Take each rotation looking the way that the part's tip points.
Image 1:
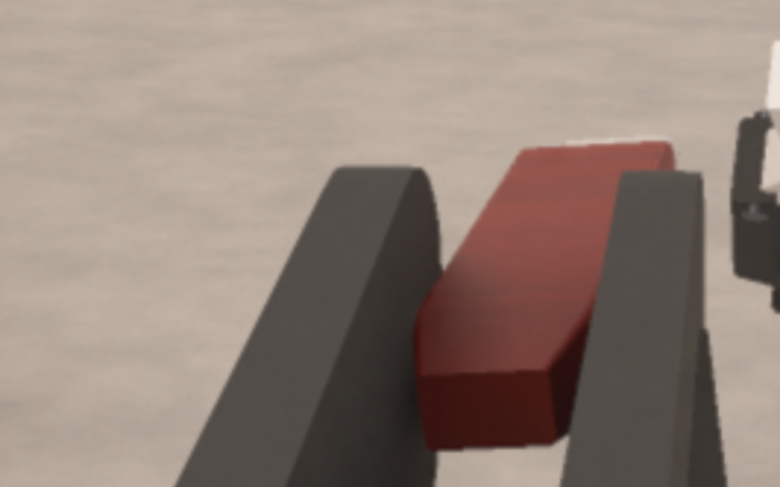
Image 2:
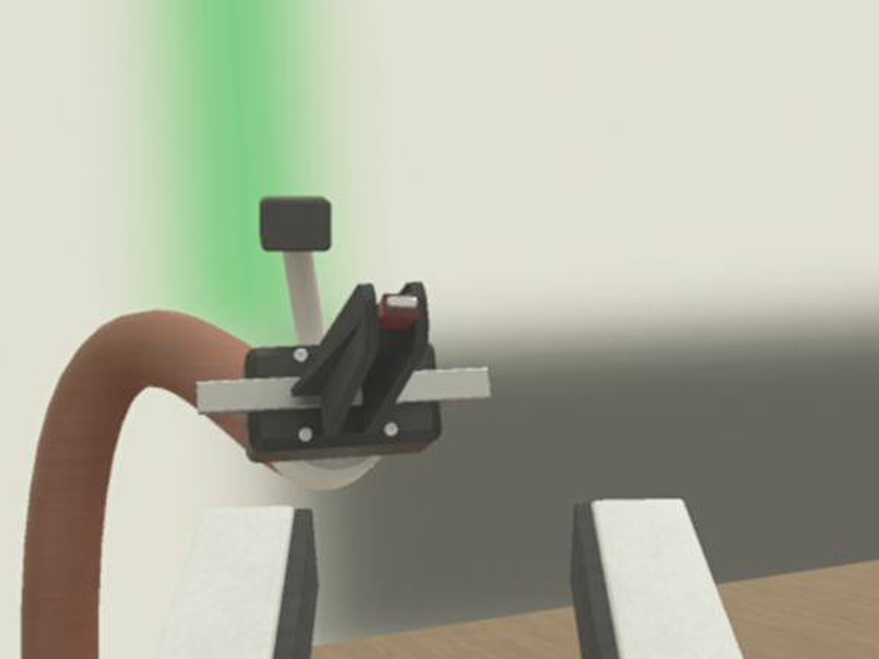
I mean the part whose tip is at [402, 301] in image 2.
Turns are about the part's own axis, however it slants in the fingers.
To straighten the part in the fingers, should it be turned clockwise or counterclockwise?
Clockwise
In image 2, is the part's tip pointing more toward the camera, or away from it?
Toward
